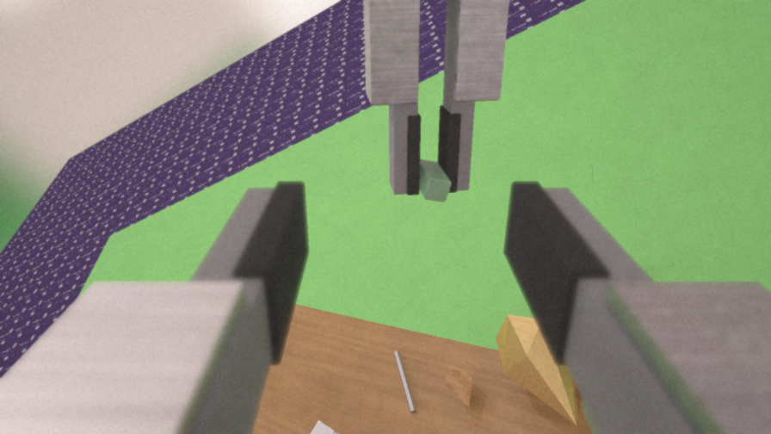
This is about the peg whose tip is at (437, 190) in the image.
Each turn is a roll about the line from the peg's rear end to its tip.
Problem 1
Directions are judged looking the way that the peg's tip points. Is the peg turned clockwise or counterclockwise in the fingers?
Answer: Counterclockwise
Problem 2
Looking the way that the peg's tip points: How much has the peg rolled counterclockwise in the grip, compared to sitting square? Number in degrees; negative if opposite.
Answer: 13
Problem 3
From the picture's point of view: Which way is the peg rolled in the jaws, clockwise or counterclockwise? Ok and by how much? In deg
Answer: Clockwise, 13°
